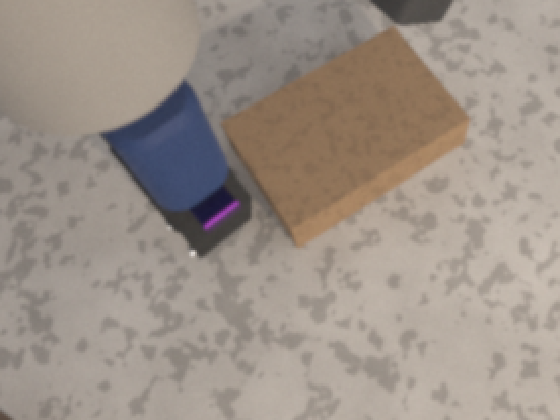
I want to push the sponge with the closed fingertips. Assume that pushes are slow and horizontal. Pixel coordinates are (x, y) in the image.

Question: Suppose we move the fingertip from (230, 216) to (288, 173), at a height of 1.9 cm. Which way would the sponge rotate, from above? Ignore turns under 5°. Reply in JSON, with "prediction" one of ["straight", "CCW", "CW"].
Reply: {"prediction": "straight"}
